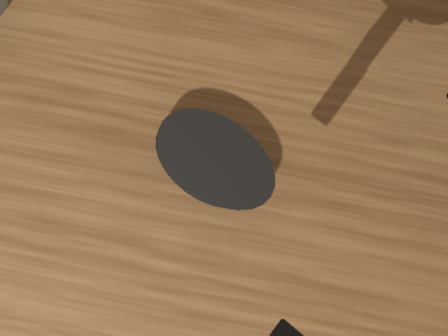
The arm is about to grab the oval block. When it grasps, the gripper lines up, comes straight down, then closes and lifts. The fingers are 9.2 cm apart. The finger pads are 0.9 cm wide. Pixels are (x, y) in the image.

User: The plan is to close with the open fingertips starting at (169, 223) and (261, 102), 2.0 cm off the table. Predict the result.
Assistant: It's held firmly, and lifts cleanly.
